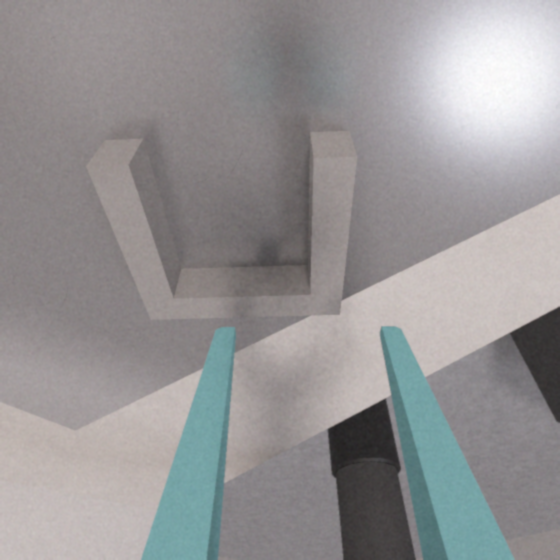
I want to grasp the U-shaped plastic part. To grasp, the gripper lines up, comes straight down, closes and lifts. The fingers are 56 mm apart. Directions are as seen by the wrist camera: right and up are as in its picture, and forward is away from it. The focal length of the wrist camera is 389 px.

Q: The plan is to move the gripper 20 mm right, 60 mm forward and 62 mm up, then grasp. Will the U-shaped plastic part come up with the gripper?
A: Yes

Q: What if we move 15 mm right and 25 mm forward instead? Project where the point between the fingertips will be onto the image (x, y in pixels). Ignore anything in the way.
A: (336, 322)

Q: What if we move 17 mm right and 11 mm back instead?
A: (358, 333)
